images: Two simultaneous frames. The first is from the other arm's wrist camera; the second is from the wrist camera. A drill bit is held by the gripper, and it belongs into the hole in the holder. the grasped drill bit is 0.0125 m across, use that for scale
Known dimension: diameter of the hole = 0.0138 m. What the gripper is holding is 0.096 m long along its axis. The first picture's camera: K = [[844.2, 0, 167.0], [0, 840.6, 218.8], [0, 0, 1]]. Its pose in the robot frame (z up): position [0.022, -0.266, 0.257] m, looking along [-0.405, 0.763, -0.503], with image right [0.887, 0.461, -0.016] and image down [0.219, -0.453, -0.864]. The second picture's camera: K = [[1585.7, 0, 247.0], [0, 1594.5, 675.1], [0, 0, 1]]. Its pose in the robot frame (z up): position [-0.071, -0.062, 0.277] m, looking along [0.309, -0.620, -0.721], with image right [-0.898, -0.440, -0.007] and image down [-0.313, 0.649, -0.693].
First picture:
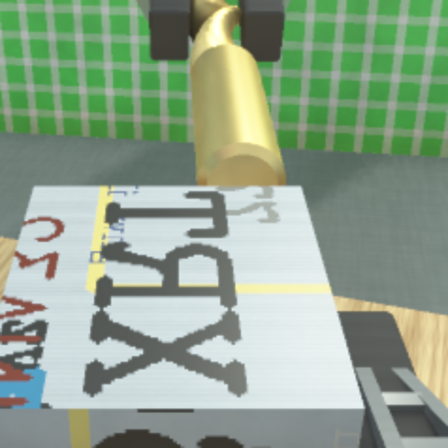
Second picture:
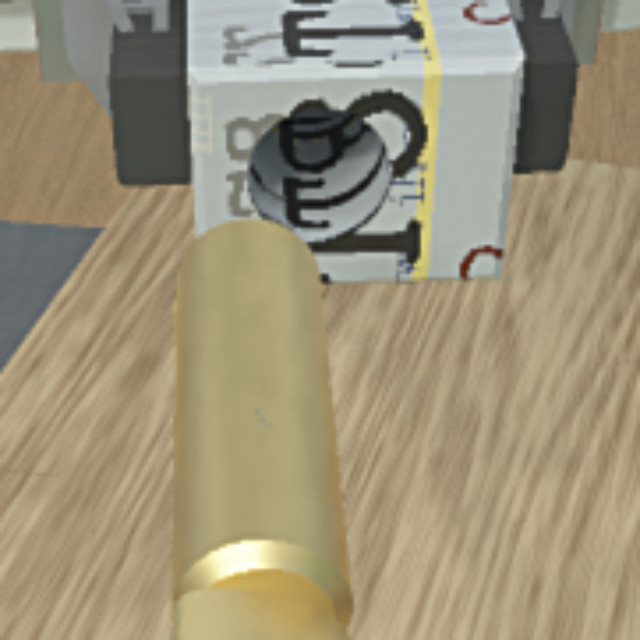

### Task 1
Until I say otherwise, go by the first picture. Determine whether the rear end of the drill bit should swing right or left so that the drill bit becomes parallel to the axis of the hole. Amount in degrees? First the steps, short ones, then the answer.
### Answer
Leading end at (242, 186)
50 mm back along its center line: (222, 61)
If it were straight, that would be at (222, 61)
The difference has a component of 0.0 px left
At about 5.27 px/mm, that's 0.0 / 5.27 = 0.0 mm
Its rear end leans asin(0.0 / 50) = 0° that way
Answer: 0°
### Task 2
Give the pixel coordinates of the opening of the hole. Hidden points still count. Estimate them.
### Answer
(194, 258)
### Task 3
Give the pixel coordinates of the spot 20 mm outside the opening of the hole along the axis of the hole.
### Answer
(190, 181)
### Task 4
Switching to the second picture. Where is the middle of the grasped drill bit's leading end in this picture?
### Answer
(248, 276)
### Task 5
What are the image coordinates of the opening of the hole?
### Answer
(319, 177)
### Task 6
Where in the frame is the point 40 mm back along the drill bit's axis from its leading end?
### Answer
(261, 590)
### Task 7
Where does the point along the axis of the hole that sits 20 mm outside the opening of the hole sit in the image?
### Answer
(332, 293)
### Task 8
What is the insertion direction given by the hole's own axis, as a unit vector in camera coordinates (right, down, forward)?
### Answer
[-0.02, -0.71, 0.70]
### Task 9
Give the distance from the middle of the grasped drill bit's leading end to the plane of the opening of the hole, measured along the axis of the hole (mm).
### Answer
17.6 mm
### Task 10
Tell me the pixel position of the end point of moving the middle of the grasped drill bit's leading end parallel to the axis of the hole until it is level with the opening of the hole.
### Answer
(243, 175)
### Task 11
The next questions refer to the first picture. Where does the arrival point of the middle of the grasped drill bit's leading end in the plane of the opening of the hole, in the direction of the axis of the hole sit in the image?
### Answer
(253, 255)
